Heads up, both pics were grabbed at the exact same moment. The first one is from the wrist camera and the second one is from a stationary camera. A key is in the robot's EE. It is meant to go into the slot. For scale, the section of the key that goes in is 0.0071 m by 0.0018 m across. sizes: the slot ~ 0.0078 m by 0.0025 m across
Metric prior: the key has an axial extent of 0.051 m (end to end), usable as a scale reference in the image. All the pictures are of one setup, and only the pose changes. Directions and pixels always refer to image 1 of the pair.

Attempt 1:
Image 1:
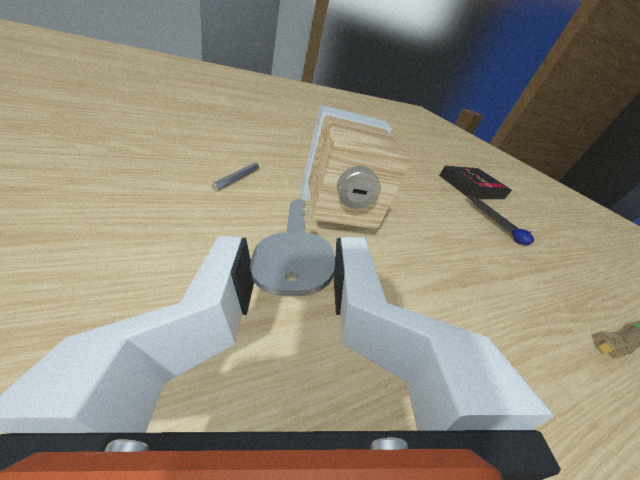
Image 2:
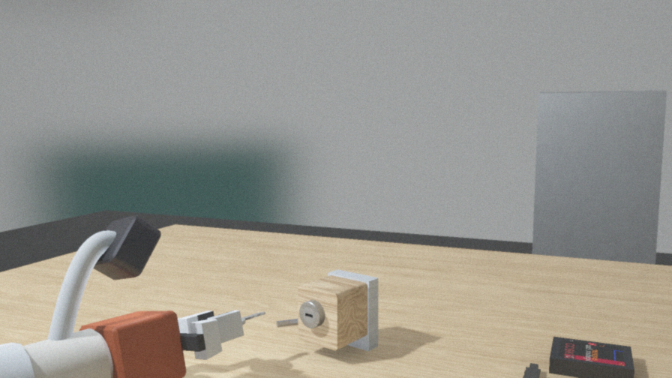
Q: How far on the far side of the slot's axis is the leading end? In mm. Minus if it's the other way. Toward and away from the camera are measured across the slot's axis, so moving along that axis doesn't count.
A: -15.7
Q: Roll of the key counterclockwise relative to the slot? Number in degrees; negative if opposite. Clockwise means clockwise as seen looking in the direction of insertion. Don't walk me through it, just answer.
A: 12
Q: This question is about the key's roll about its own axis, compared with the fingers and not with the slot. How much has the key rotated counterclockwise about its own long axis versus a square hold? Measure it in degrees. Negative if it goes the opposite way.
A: -2

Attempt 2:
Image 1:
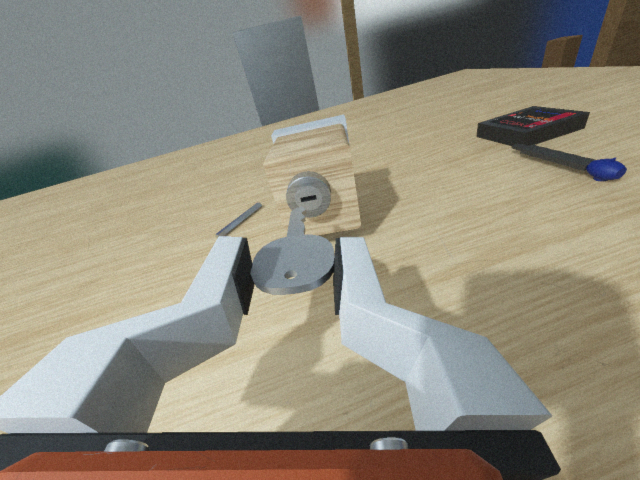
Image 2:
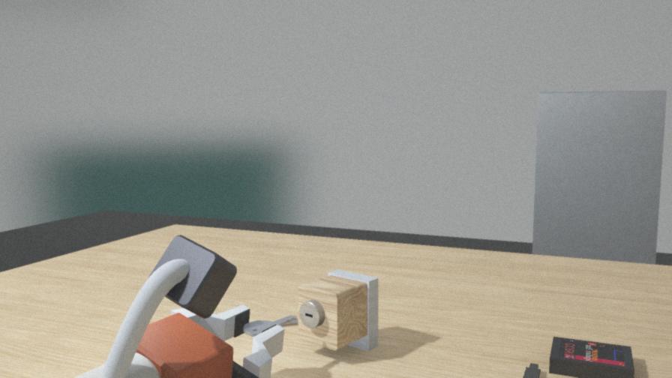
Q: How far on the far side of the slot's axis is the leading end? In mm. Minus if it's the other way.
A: -0.3
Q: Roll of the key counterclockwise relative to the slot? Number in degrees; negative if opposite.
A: -4
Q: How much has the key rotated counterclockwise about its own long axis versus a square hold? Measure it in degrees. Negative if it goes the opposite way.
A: 9

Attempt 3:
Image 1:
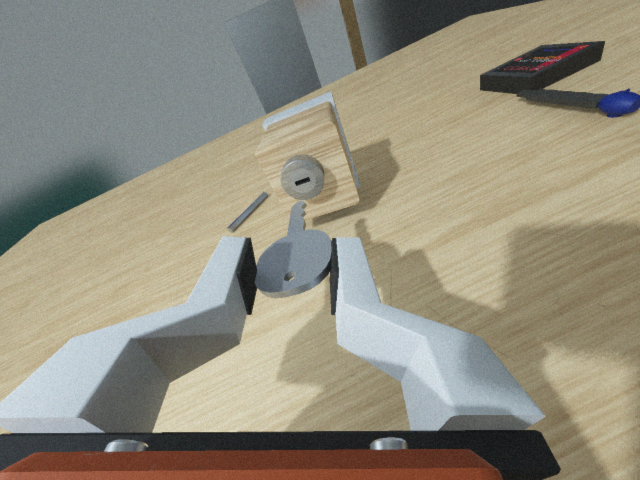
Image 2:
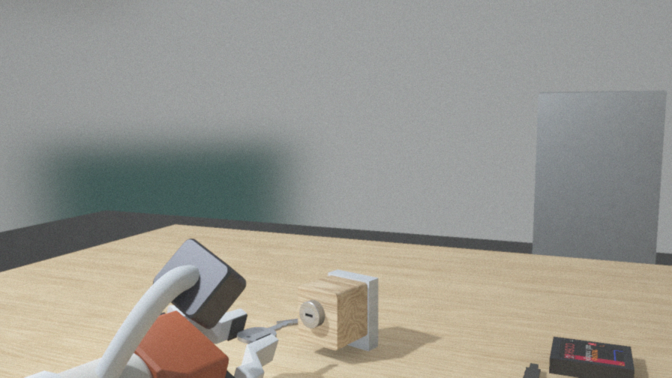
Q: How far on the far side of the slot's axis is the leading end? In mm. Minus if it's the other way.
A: 0.0
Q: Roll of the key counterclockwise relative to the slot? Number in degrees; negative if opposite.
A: 0
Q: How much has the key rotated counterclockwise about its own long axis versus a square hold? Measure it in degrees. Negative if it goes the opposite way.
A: 21

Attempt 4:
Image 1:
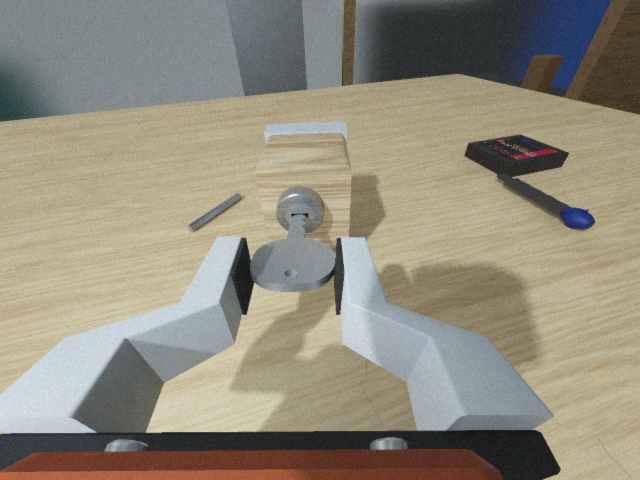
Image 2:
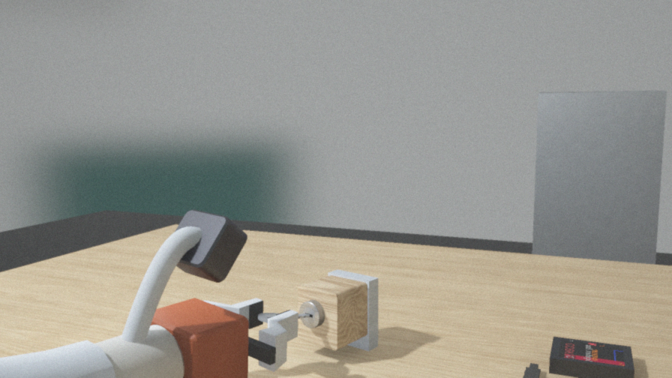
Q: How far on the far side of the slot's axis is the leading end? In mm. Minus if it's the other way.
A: 0.1
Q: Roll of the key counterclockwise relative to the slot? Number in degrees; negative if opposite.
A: -2
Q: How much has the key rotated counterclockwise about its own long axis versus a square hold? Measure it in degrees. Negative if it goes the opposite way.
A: 1

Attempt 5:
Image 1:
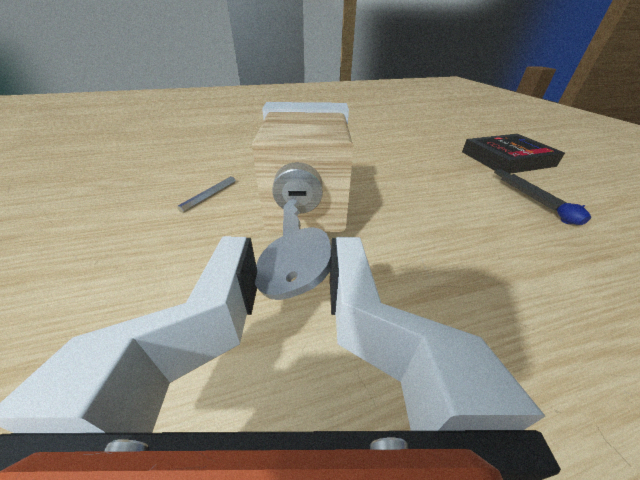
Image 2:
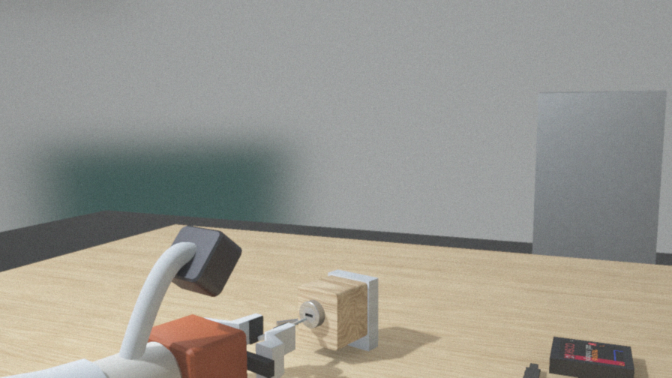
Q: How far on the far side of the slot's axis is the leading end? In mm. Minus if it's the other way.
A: 3.6
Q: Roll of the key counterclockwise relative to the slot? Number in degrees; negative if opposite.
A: 23
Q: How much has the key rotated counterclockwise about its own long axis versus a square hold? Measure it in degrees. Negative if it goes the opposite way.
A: 23
